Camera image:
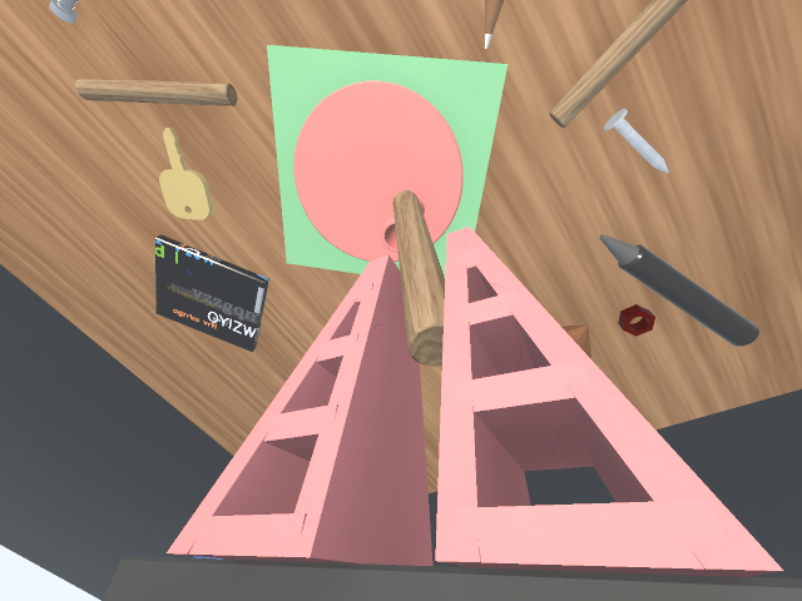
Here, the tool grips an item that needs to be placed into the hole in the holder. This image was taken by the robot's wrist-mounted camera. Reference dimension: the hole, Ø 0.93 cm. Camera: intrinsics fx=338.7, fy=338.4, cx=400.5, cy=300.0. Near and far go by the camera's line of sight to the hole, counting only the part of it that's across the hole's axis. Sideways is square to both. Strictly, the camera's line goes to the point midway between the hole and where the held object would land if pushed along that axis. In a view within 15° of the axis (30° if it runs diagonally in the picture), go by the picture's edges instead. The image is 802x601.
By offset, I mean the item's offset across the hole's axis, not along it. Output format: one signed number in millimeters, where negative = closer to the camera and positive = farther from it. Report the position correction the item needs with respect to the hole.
12.2
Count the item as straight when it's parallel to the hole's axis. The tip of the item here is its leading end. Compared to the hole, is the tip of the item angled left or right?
Left.
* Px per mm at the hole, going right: 2.9
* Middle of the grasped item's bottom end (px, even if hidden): (405, 202)
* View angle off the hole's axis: 20°
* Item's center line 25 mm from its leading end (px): (411, 230)
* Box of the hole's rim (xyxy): [384, 223, 410, 249]
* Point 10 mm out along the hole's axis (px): (392, 246)
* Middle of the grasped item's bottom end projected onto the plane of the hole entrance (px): (406, 201)
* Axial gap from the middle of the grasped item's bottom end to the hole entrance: 1.8 mm
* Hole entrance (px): (397, 236)
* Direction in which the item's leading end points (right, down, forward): [-0.05, -0.53, 0.84]
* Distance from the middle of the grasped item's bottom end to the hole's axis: 12.6 mm
